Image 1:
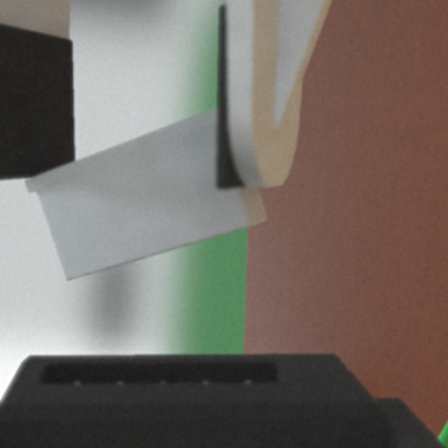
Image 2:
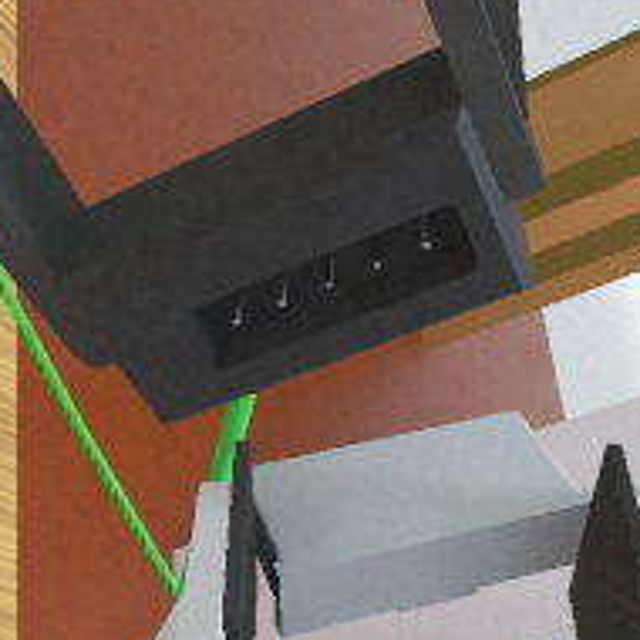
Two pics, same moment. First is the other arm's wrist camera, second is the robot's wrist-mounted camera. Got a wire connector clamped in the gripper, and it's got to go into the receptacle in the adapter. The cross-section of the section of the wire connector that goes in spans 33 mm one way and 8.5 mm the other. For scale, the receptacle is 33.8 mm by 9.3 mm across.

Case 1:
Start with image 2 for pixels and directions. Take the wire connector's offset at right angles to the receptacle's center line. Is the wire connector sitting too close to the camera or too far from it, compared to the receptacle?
Too far
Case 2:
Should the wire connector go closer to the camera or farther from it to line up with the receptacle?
Closer
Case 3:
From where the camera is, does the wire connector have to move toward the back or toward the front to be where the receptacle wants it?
front
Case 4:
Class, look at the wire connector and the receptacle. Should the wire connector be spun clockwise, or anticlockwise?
anticlockwise
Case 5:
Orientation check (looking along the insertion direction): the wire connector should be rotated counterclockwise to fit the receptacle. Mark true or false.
True
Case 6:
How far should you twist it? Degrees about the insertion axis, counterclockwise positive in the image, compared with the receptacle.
+26
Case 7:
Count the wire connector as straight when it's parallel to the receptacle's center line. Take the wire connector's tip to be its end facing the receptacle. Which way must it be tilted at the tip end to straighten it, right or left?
right
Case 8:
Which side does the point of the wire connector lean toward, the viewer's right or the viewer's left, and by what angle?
The viewer's left, 19°
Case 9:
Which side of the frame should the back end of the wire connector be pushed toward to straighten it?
Left
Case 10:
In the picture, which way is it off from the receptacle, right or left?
right
